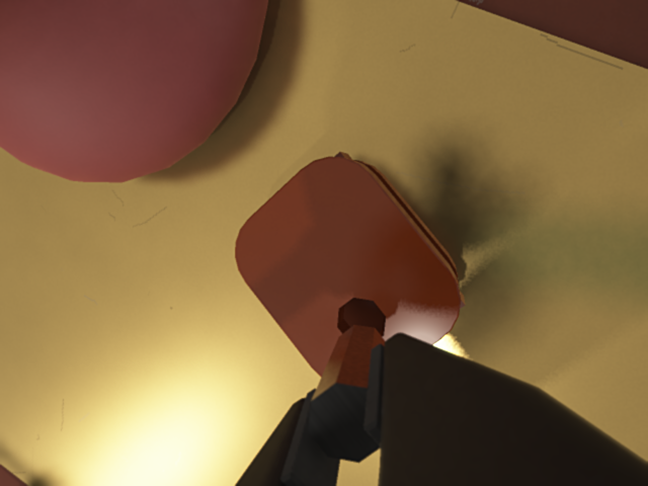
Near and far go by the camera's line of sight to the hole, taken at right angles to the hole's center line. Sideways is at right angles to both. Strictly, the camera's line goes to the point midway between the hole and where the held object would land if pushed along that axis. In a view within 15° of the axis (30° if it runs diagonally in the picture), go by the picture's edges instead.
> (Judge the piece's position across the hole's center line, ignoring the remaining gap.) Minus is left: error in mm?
3.4 mm

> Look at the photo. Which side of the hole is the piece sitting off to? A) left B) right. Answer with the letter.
B

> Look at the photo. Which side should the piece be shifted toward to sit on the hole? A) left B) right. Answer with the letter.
A

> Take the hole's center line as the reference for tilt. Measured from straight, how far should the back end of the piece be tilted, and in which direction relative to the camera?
9.2°, away from the camera

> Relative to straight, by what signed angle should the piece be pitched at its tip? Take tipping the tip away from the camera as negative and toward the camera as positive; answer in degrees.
+9.2°

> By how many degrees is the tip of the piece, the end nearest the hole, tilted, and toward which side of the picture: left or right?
4.0° to the left

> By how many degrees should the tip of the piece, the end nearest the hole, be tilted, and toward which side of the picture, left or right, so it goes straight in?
4.0° to the right
